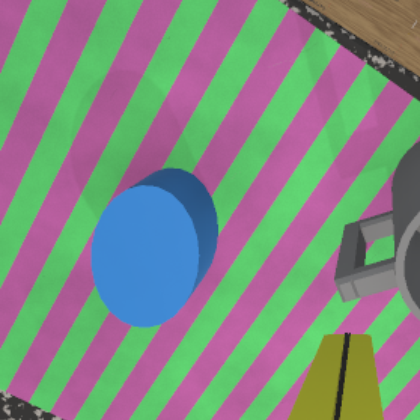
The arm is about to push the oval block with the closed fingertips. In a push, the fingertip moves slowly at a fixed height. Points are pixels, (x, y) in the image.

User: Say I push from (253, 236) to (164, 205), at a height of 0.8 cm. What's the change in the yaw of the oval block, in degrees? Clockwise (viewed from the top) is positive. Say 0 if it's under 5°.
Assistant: -35
